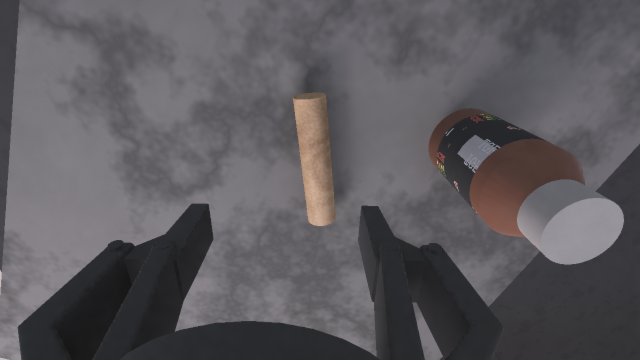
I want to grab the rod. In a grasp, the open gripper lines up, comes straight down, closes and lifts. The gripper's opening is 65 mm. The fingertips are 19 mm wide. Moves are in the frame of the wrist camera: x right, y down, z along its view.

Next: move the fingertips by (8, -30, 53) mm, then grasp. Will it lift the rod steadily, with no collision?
Yes

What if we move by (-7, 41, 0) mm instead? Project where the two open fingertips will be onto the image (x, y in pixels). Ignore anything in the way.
(194, 315) and (343, 315)

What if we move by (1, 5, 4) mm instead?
(216, 231) and (360, 233)
